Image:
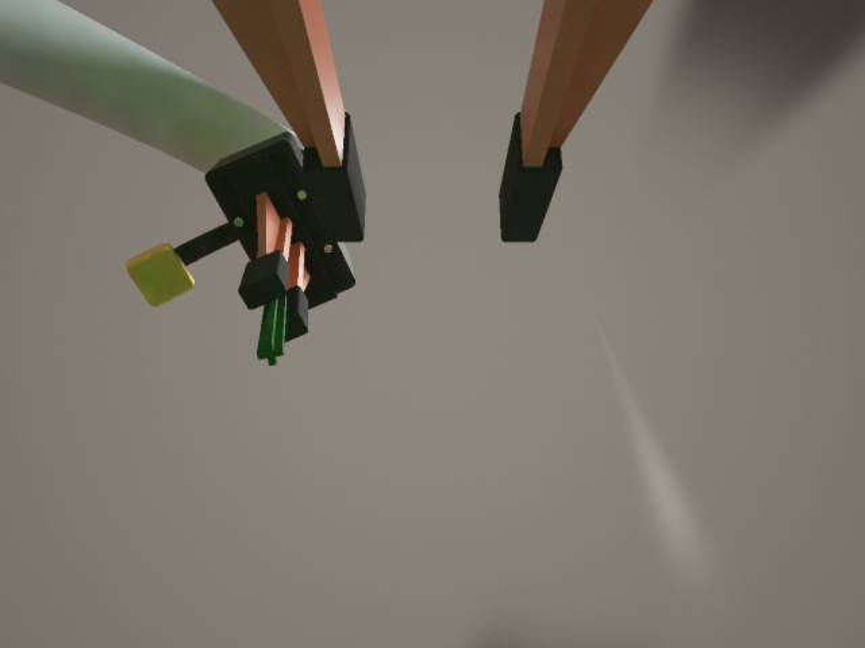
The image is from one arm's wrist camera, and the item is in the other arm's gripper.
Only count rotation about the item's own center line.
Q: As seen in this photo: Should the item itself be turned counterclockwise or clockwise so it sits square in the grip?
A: Counterclockwise
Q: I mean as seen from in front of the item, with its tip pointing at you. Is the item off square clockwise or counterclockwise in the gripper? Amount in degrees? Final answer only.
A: Clockwise, 16°
